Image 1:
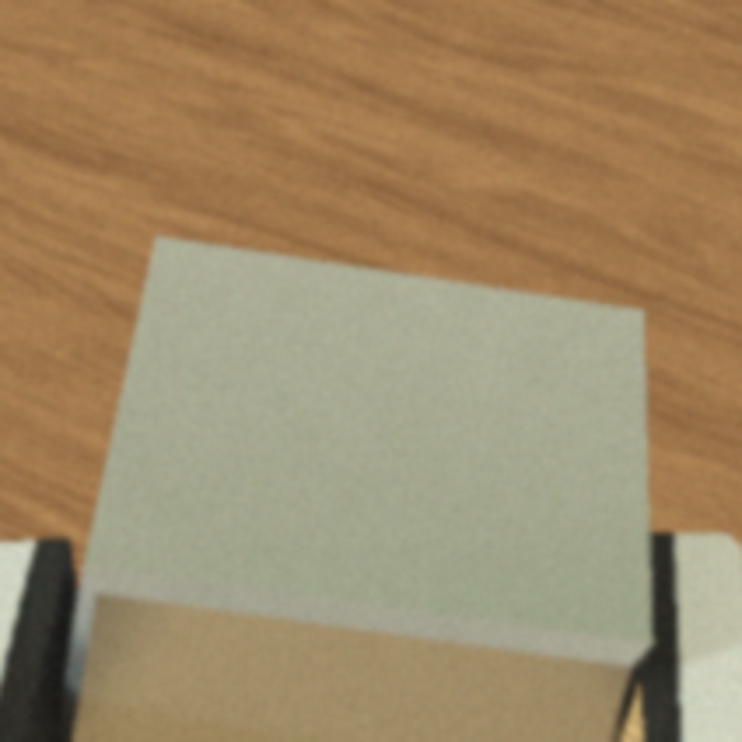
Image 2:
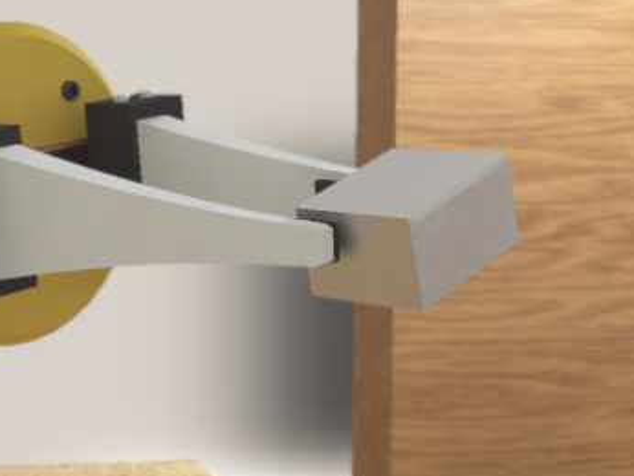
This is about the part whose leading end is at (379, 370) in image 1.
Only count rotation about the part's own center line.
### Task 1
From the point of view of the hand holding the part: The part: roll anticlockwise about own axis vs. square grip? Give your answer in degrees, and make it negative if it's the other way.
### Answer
-12
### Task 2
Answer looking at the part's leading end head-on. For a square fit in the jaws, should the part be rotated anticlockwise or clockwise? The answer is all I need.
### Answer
clockwise
